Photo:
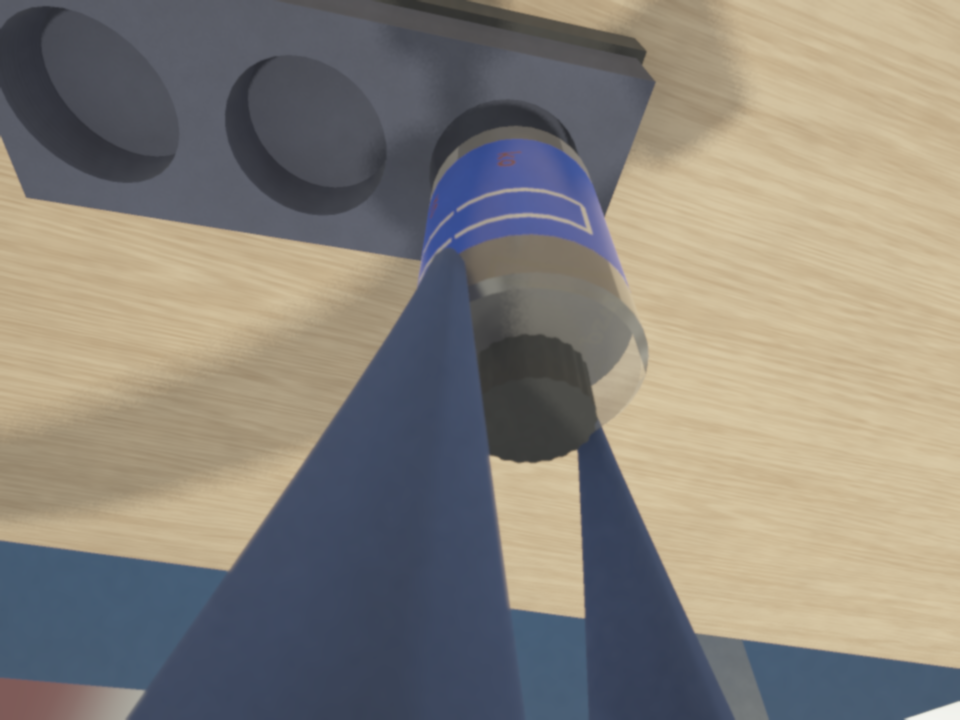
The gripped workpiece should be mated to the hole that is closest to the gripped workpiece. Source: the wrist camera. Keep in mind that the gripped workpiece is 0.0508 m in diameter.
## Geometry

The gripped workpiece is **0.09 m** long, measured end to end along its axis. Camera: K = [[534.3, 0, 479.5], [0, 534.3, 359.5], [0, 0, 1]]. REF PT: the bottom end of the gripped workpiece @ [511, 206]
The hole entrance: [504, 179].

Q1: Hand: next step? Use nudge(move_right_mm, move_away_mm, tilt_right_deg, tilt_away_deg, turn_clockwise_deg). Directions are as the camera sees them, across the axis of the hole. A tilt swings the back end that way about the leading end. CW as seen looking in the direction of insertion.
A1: nudge(-1.5, 0.9, 0, 0, 0)
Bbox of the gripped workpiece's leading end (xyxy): [437, 131, 585, 269]
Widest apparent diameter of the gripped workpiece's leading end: 149 px
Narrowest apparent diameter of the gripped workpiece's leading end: 137 px
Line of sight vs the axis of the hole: 24°
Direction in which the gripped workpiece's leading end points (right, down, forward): [0.00, -0.68, 0.74]
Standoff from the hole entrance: 22.6 mm
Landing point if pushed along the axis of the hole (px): [508, 176]
